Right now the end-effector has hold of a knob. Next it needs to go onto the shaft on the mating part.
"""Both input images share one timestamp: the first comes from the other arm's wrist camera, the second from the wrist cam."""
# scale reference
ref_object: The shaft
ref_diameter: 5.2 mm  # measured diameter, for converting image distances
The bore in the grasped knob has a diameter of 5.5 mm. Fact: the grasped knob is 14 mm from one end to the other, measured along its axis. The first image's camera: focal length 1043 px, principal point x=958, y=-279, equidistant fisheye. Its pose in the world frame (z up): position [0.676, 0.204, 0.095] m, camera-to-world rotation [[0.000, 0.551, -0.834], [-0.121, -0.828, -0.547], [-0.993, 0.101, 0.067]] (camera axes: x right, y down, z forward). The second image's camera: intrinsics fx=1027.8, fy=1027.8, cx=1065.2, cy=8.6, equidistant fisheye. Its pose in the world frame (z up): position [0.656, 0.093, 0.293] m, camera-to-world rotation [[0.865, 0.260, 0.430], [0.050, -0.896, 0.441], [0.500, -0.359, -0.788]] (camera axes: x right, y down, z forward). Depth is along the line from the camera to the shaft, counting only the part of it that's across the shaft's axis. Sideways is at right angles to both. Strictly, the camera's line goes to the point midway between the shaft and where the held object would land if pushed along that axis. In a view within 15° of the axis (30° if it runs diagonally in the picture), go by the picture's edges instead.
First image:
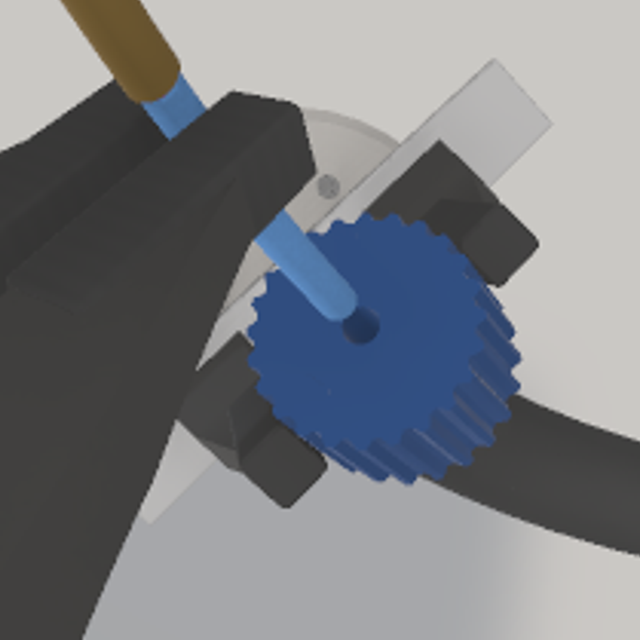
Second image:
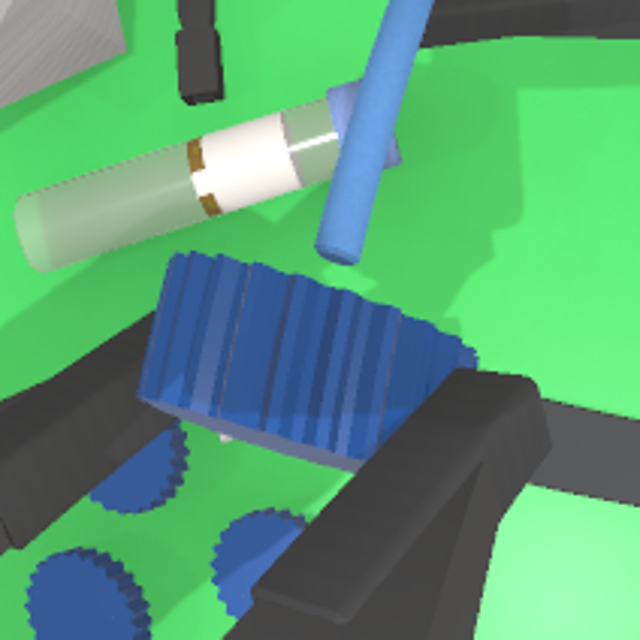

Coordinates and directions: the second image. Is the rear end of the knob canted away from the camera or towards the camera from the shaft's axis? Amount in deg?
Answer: 0°
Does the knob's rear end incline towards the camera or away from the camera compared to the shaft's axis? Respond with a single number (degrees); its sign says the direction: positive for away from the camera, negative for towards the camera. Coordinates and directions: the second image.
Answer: 0
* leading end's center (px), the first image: x=360, y=325
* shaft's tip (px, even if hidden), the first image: x=340, y=303
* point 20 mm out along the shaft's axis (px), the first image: x=403, y=368
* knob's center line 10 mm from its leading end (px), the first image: x=392, y=357
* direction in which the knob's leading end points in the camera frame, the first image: [0.02, -0.83, -0.55]
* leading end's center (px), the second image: x=322, y=316
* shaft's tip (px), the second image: x=335, y=259
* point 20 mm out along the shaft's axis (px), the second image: x=297, y=448
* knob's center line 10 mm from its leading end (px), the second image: x=304, y=411
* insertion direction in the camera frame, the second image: [-0.02, -0.84, 0.54]
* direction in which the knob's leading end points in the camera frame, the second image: [-0.02, -0.84, 0.54]
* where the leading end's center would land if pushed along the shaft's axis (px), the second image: x=335, y=259
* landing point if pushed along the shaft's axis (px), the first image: x=340, y=303
